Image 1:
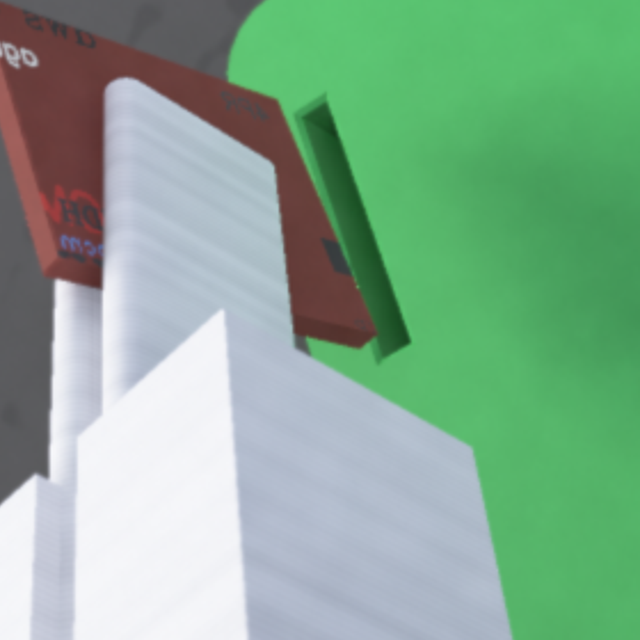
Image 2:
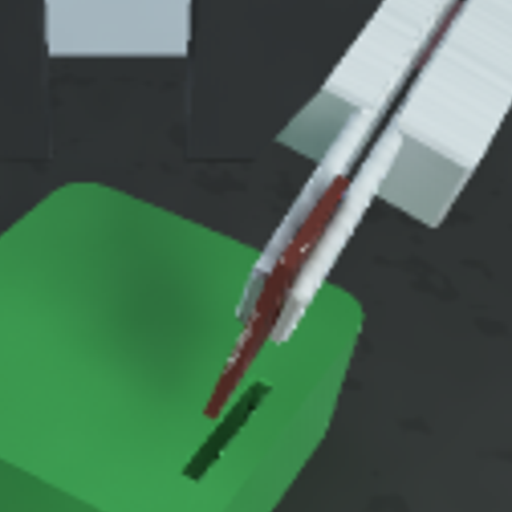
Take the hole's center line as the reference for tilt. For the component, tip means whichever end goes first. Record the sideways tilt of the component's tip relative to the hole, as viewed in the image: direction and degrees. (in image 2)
Left, 10°

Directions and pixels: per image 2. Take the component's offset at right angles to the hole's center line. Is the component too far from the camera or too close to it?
Too far from the camera, by 3.7 mm.

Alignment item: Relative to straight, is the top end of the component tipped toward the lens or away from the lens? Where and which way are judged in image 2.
The top end is tipped 3° toward the lens.

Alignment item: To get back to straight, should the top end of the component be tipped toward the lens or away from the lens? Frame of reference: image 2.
The top end should be tipped 3° away from the lens.

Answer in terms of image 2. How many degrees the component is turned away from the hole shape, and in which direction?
5° counterclockwise

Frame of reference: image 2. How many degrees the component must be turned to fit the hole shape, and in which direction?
5° clockwise

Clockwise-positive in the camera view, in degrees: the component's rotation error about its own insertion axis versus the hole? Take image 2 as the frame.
-5°
